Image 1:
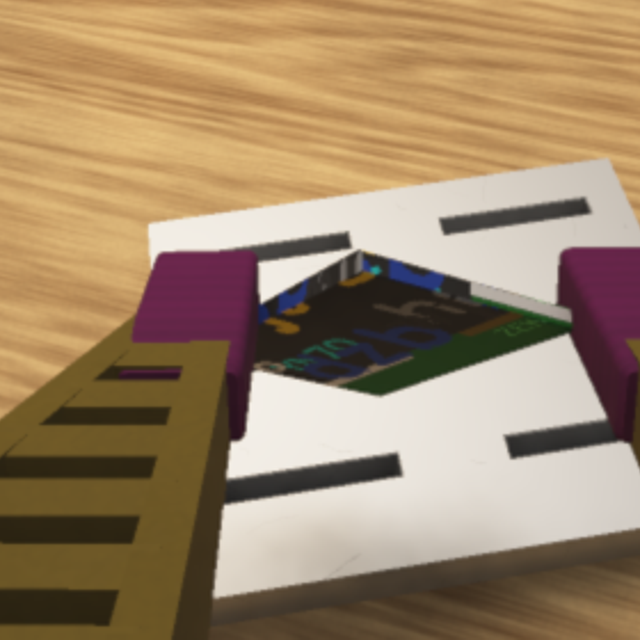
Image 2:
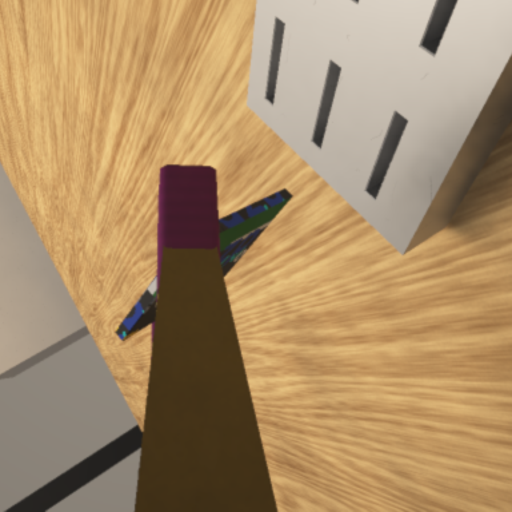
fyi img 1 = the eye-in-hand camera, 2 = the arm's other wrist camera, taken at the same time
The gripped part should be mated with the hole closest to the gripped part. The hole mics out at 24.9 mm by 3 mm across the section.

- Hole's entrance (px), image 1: (311, 478)
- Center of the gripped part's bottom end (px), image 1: (291, 369)
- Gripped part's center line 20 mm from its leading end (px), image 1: (394, 325)
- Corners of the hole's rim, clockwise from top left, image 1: (221, 481), (397, 453), (402, 475), (223, 503)
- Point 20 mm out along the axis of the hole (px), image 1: (308, 420)
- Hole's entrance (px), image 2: (384, 159)
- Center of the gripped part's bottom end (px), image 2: (253, 234)
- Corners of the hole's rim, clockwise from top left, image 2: (395, 111), (407, 121), (374, 200), (365, 191)
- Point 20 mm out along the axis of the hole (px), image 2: (311, 200)
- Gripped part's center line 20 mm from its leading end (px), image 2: (196, 267)
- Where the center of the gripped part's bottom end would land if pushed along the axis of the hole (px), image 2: (380, 162)
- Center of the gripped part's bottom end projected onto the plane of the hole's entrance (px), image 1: (299, 476)

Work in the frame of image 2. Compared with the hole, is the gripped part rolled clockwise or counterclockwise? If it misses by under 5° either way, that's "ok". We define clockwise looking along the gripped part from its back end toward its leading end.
Clockwise

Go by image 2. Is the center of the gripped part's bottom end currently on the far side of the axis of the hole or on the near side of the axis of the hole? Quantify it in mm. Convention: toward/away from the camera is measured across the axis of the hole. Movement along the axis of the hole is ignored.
Far side, 1.6 mm

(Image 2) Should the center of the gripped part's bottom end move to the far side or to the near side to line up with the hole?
Near side

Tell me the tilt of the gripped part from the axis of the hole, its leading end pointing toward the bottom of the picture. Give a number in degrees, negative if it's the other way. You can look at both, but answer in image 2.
0

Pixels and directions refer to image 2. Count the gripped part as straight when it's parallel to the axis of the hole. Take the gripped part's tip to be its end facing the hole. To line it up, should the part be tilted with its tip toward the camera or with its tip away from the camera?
Tilt it 34° with its tip toward the camera.

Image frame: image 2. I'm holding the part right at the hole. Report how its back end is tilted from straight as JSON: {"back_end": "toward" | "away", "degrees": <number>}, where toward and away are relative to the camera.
{"back_end": "toward", "degrees": 34}
